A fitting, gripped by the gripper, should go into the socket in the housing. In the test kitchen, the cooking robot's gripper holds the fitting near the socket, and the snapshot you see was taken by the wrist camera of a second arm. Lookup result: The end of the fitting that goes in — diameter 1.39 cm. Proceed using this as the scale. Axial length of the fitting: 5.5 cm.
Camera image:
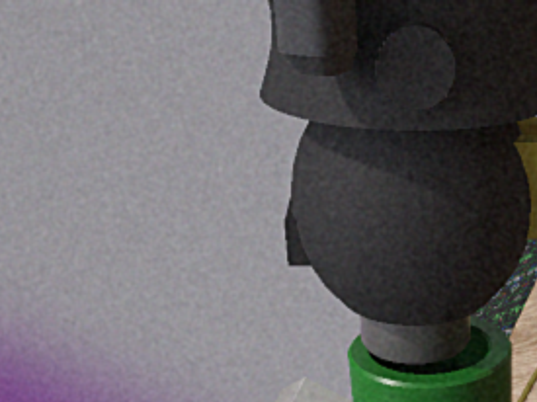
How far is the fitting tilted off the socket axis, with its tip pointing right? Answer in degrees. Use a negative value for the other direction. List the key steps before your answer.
Tip at (415, 339)
30 mm back along its center line: (412, 91)
If it were straight, that would be at (401, 91)
The difference has a component of 11.4 px right
At about 9.14 px/mm, that's 11.4 / 9.14 = 1.2 mm
Its rear end leans asin(1.2 / 30) = 2° that way, so its tip points left
So: -2
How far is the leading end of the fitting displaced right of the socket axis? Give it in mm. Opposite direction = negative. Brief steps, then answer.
Tip at (415, 339), socket at (430, 345)
Gap along the axis ≈ 0.4 mm
Pushed straight in, it lands at (415, 342)
Its miss has a component of 14.1 px left
Scale that way ≈ 7.87 px/mm
Offset = 14.1 / 7.87 = 1.8 mm
So: -1.8
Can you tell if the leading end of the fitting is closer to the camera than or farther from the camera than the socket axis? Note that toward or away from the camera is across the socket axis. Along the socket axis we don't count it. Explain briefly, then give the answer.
Tip at (415, 339), socket at (430, 345)
Gap along the axis ≈ 0.4 mm
Pushed straight in, it lands at (415, 342)
Its miss has a component of 3.5 px farther from the camera
Scale that way ≈ 3.48 px/mm
Offset = 3.5 / 3.48 = 1.0 mm
So: Farther
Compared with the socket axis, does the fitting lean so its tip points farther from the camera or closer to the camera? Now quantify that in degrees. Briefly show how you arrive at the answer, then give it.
If it were straight, the fitting would be seen about 64° from end-on
It's seen about 64° from end-on
Its rear end leans 64 - 64 = 0°
So: 0 deg
